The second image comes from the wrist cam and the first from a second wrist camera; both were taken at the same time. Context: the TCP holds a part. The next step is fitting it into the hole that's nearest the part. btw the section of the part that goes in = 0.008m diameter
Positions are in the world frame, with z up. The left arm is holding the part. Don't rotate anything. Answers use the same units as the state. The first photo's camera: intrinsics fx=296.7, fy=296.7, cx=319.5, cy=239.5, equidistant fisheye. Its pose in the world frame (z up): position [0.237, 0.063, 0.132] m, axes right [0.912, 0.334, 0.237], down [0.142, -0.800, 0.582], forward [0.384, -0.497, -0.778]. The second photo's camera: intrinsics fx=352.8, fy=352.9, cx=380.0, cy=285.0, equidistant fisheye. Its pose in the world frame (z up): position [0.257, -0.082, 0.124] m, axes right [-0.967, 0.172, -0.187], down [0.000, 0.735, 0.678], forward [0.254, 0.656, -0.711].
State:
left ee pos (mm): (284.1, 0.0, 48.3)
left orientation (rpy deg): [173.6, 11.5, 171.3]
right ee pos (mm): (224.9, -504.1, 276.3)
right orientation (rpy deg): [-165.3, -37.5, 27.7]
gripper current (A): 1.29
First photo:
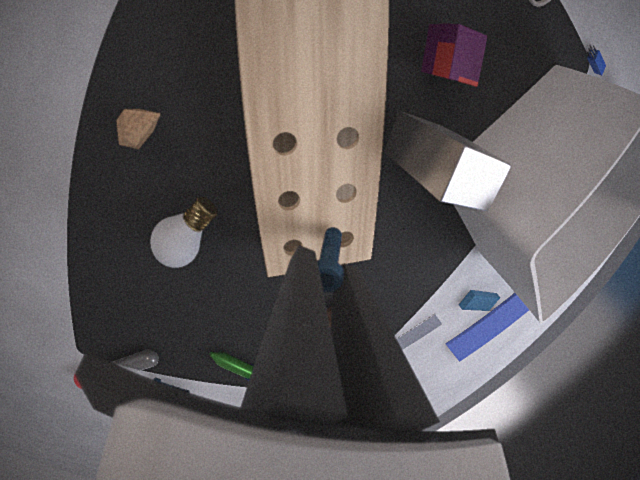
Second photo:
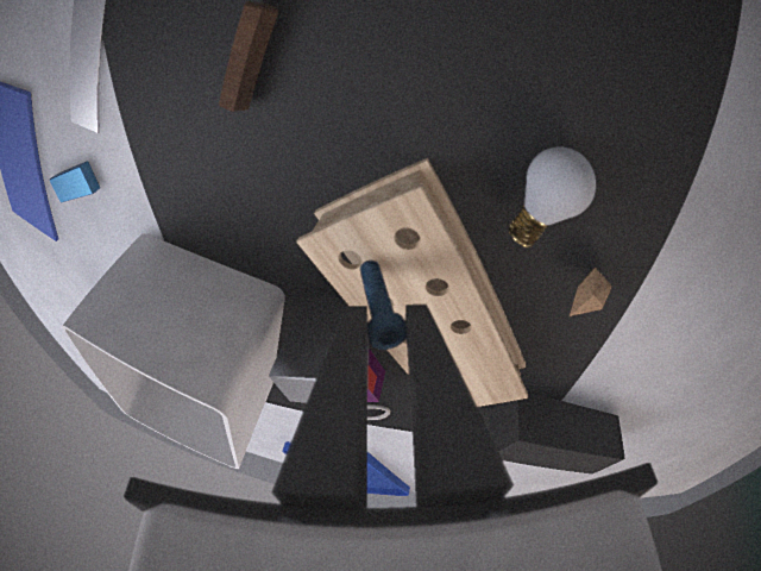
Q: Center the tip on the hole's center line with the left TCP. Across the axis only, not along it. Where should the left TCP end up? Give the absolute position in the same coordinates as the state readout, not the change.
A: (291.7, -2.8, 48.3)

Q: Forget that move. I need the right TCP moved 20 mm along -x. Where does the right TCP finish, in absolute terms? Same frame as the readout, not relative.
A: (204.9, -504.1, 276.3)

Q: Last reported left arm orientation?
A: [173.6, 11.5, 171.3]
